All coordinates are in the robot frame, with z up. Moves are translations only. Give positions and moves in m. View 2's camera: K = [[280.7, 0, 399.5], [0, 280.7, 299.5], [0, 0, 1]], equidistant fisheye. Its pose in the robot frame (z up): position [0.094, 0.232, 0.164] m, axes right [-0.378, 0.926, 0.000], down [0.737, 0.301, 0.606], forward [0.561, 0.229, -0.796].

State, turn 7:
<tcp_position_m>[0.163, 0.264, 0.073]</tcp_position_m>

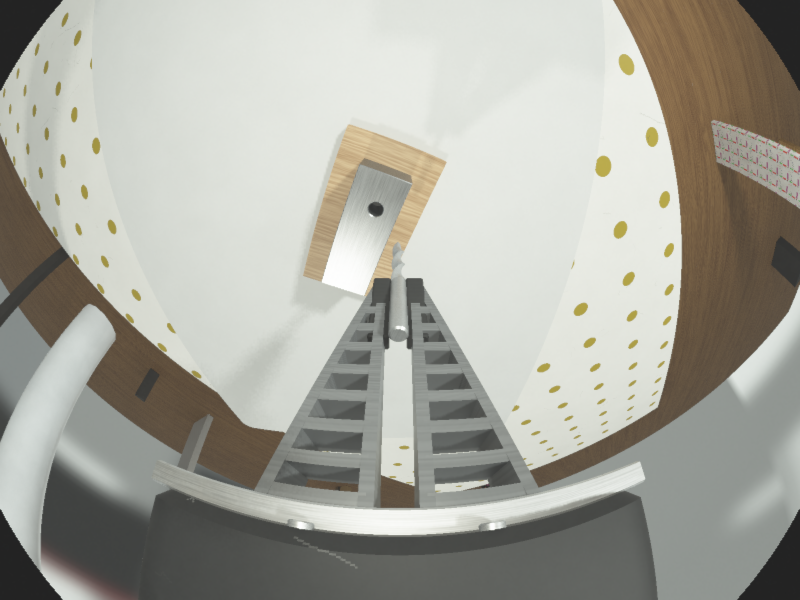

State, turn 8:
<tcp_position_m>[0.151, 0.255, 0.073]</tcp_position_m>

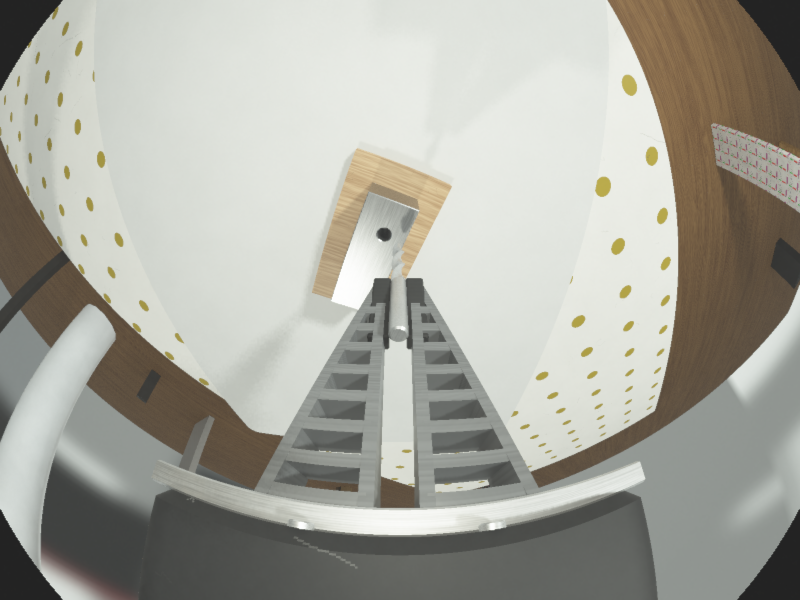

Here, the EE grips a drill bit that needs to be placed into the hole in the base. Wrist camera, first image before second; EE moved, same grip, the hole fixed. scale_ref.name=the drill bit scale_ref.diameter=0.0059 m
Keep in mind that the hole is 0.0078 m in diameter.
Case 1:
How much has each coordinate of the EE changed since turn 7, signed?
[-0.012, -0.009, 0.000]
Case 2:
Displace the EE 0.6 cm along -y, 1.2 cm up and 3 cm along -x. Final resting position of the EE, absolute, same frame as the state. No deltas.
[0.121, 0.249, 0.085]
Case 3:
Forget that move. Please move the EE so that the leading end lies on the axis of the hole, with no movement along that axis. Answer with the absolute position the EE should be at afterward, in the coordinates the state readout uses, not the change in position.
[0.151, 0.247, 0.073]
